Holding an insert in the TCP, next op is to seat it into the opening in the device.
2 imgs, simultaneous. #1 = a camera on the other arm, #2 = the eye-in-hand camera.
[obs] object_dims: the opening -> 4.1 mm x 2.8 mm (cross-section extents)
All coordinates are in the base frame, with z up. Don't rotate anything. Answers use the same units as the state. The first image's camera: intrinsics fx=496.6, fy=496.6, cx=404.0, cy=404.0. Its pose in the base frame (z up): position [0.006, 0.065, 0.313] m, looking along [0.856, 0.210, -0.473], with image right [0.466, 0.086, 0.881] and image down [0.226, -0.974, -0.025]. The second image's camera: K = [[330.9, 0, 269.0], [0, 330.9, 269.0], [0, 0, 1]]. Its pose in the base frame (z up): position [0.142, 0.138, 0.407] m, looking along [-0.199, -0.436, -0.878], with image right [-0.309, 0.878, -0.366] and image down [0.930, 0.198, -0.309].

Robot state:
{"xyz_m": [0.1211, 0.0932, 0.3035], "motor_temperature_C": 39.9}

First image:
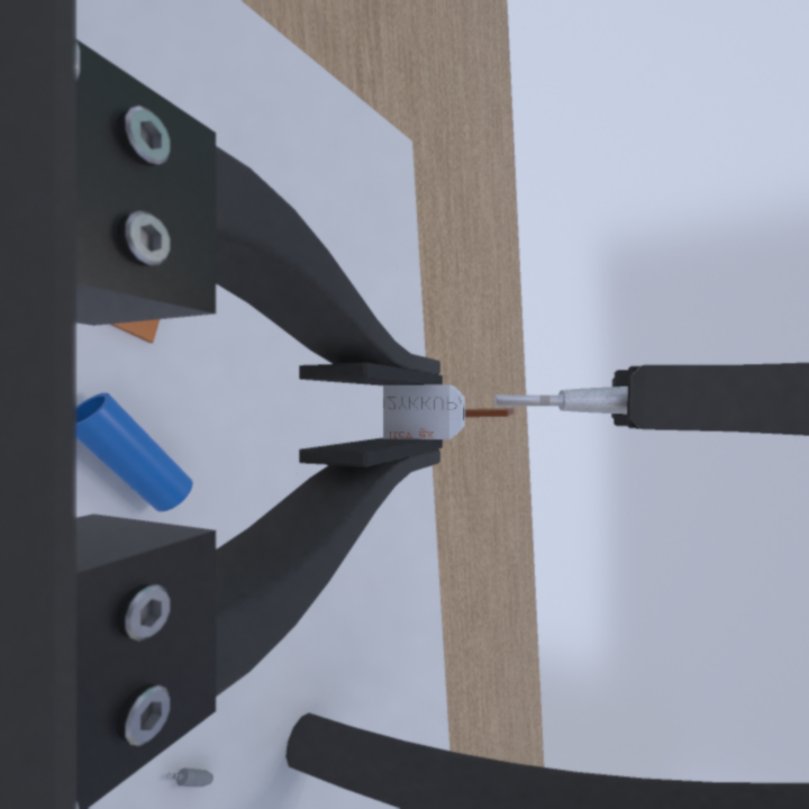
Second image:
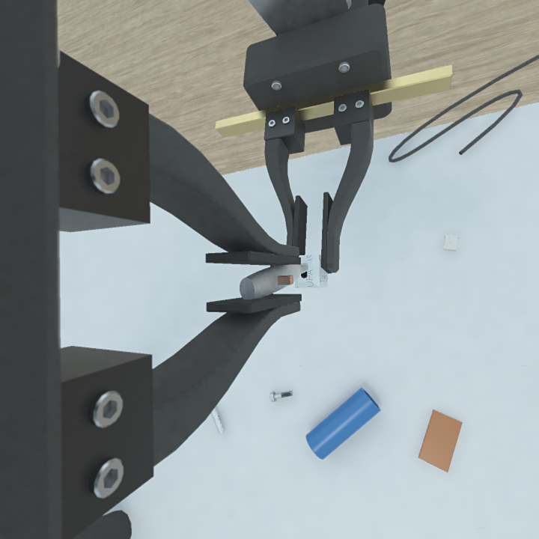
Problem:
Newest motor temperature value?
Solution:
39.9 C
